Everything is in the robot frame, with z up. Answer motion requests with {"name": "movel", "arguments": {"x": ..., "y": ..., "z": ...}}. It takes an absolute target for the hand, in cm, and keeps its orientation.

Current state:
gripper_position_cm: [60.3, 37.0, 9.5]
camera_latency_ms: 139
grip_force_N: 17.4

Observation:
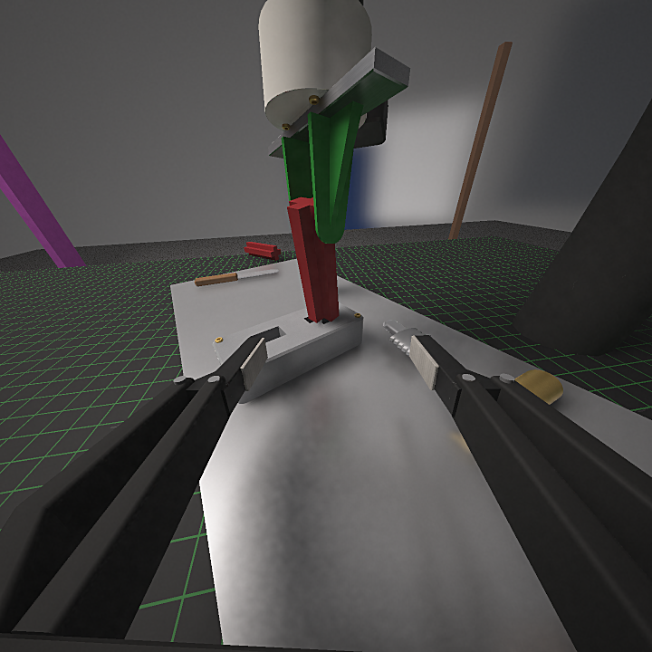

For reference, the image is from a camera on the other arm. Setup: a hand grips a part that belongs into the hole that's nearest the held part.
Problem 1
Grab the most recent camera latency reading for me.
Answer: 139 ms
